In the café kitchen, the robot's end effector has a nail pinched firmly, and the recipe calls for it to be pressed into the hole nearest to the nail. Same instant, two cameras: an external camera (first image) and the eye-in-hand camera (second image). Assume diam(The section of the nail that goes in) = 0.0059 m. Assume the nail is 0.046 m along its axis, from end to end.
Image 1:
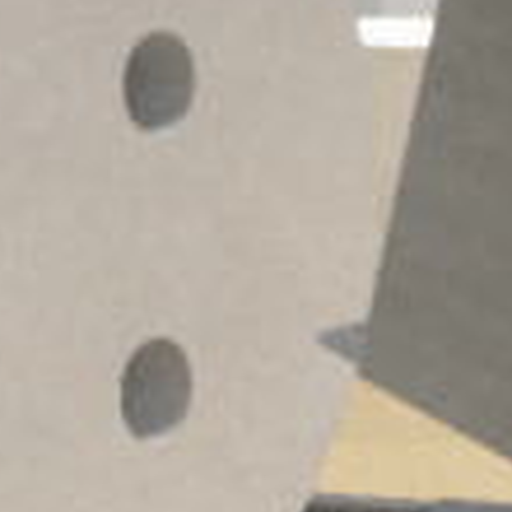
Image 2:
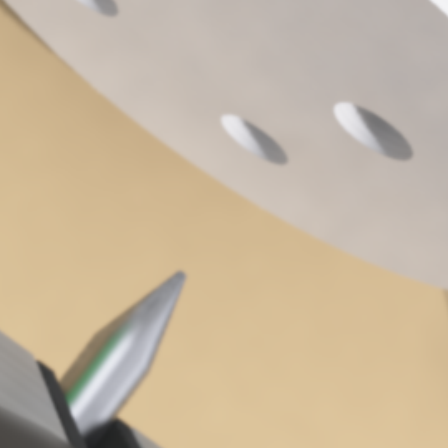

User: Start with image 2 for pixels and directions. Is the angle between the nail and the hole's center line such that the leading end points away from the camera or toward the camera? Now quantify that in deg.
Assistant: 1.5° away
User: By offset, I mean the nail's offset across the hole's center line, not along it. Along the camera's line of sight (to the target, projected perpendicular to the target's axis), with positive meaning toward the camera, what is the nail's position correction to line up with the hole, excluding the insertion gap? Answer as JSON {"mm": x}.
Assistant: {"mm": -5}
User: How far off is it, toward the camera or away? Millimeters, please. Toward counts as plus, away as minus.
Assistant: +5 mm
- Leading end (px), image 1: (320, 337)
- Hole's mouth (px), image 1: (156, 390)
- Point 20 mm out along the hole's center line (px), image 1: (380, 426)
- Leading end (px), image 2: (182, 273)
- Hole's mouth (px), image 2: (254, 140)
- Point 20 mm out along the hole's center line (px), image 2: (126, 317)
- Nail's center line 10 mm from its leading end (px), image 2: (114, 364)
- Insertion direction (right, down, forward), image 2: [0.59, -0.81, 0.07]
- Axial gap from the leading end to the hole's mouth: 15 mm
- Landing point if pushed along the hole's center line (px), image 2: (280, 137)
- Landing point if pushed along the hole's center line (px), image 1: (156, 312)
